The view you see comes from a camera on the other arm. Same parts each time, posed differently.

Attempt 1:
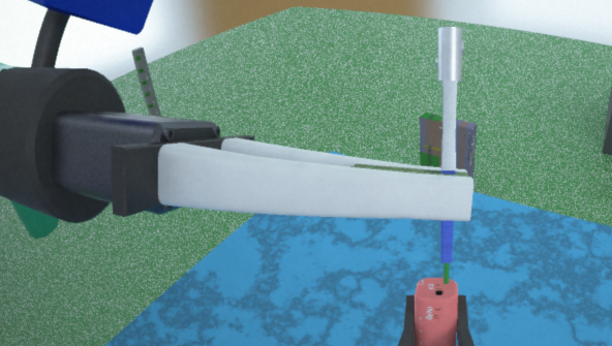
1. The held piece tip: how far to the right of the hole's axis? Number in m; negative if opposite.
0.0023
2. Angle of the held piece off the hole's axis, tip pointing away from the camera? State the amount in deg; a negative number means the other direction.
3
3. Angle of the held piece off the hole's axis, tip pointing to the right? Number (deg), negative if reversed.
0
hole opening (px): (439, 292)

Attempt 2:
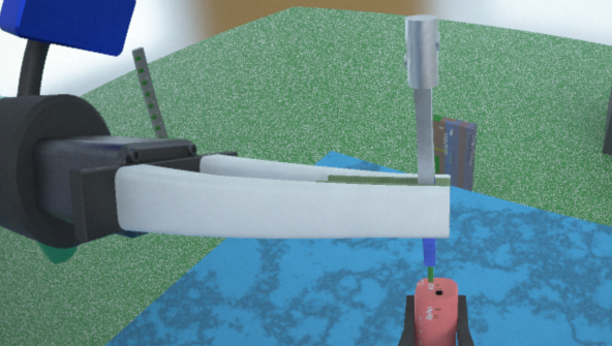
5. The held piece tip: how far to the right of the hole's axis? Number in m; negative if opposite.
-0.0029
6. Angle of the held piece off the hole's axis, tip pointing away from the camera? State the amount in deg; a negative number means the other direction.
24
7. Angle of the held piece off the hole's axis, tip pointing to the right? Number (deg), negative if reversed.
2
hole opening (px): (439, 292)

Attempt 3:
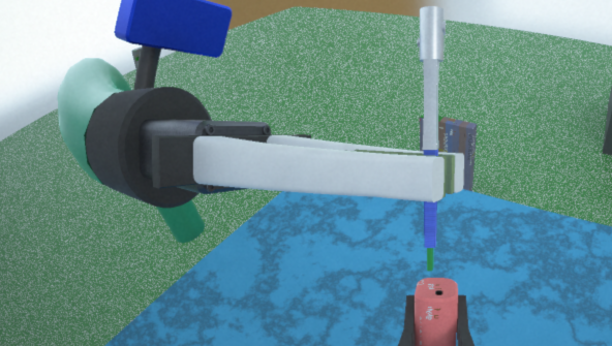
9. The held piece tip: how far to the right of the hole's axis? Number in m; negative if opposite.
-0.0031
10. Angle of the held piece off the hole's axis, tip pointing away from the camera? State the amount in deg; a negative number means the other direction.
0
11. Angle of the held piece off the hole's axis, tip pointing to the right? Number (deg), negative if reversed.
0
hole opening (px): (439, 292)

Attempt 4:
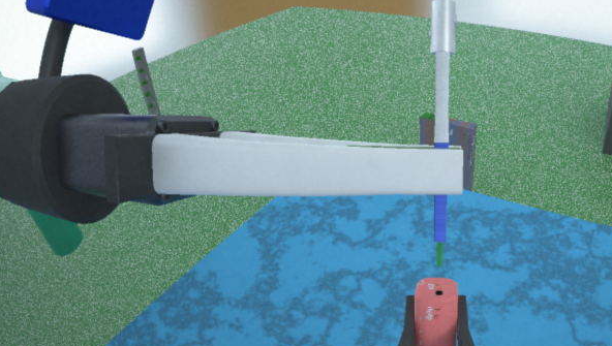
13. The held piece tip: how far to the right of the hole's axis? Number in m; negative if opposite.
0.0000
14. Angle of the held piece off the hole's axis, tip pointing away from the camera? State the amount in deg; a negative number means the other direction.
0
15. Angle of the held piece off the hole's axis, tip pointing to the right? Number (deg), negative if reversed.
0
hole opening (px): (439, 292)

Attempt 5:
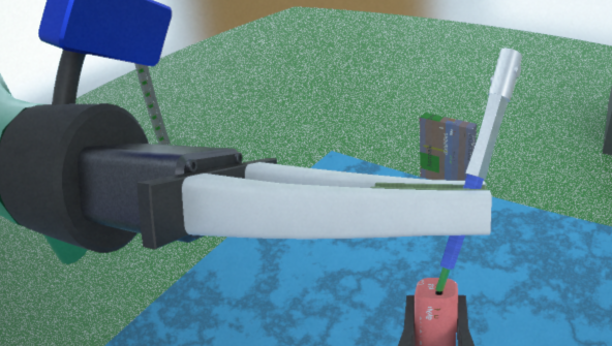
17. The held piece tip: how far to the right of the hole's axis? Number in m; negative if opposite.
0.0000
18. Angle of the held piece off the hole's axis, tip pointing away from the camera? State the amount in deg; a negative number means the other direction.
-9
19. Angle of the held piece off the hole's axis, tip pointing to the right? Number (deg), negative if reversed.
-17
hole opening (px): (439, 292)
